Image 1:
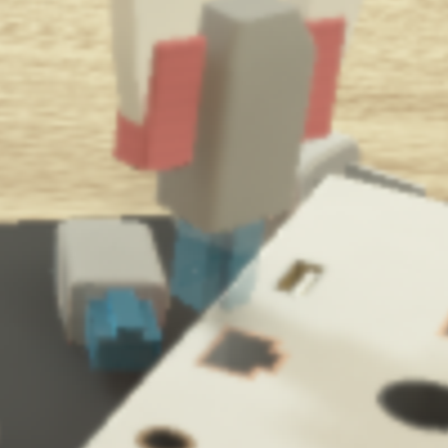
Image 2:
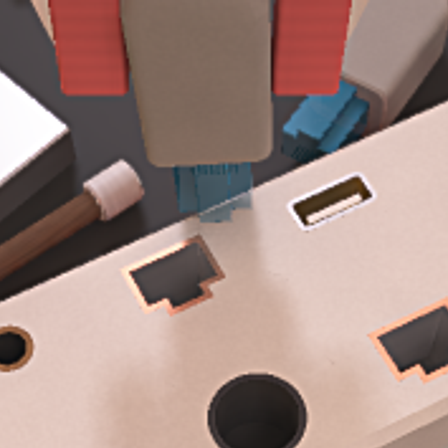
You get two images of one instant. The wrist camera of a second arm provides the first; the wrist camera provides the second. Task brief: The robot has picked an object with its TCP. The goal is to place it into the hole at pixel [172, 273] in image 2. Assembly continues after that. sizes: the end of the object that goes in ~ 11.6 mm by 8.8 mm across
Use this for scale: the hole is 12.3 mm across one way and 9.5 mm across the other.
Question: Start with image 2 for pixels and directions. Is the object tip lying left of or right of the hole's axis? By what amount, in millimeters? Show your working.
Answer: Leading end at (215, 193), hole at (172, 273)
Gap along the axis ≈ 1.9 mm
Pushed straight in, it lands at (215, 201)
Its miss has a component of 47.6 px right
Scale that way ≈ 6.21 px/mm
Offset = 47.6 / 6.21 = 7.7 mm
Answer: 7.7 mm right

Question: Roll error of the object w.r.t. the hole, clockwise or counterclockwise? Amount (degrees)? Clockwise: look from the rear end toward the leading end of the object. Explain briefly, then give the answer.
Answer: Across its leading end, its midline runs from (179, 195) to (251, 191)
Matched to the hole, that would run from (183, 209) to (247, 178)
So it's rolled about 27° clockwise
Answer: 27° clockwise

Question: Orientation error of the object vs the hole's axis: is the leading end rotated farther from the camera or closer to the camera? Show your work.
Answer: If it were straight, the object would be seen about 39° from end-on
It's seen about 37° from end-on
Its rear end leans 39 - 37 = 2° closer to the camera, so its leading end points farther from the camera
Answer: Farther

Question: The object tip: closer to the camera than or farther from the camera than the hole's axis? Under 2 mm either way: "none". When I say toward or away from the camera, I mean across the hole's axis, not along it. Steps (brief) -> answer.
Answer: Image 2: leading end at (215, 193), hole at (172, 273)
Image 1: leading end at (212, 292), hole at (238, 352)
Let g be the gap along the axis, d the offset away from image 2's camera, and s the offset to the right in image 2
s ≈ 7.7 mm
In image 2 it looks 11.5 mm out along the axis: 0.58 g + 0.81 d - 0.03 s = 11.5
In image 1 it looks 8.3 mm out along the axis: 0.88 g + 0.3 d + 0.36 s = 8.3
Solving: g = 1.8 mm, d = 13.2 mm
Answer: Farther

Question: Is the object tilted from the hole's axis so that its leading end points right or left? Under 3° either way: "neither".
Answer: neither
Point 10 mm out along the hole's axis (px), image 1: (247, 291)
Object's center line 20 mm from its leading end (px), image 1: (227, 175)
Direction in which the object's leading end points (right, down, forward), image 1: [-0.13, 0.89, 0.44]
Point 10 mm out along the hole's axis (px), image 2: (168, 233)
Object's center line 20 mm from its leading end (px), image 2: (206, 103)
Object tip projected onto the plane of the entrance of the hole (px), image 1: (210, 304)

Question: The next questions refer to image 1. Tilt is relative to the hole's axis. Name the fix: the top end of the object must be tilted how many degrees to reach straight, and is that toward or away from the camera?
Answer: 3 degrees away from the camera

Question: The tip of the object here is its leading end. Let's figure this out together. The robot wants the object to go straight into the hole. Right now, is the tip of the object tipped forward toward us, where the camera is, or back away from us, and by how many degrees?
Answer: Back away from us, 3 degrees.
